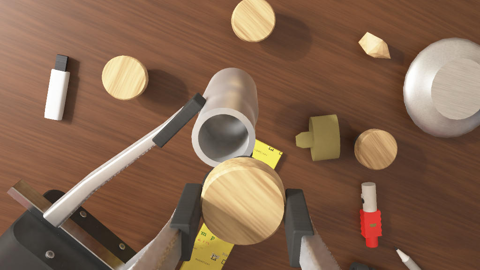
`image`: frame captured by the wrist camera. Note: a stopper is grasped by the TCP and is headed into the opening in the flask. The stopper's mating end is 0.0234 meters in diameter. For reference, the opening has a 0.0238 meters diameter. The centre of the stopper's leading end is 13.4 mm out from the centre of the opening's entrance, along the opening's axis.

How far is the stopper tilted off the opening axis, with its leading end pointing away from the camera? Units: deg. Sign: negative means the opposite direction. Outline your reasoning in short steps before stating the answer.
Leading end at (243, 175)
30 mm back along its center line: (243, 206)
If it were straight, that would be at (243, 206)
The difference has a component of 0.0 px toward the camera
At about 2.4 px/mm, that's 0.0 / 2.4 = 0.0 mm
Its rear end leans asin(0.0 / 30) = 0° that way
=> 0
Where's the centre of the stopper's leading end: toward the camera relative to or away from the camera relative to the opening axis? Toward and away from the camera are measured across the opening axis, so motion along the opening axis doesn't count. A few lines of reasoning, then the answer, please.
Leading end at (243, 175), opening at (223, 138)
Gap along the axis ≈ 13.4 mm
Pushed straight in, it lands at (244, 164)
Its miss has a component of 24.0 px away from the camera
Scale that way ≈ 2.0 px/mm
Offset = 24.0 / 2.0 = 12.0 mm
=> away
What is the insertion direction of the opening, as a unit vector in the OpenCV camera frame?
[0.02, -0.29, 0.96]
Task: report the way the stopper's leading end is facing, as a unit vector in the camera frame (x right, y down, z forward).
[0.02, -0.29, 0.96]
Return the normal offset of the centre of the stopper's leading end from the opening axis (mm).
16.2 mm
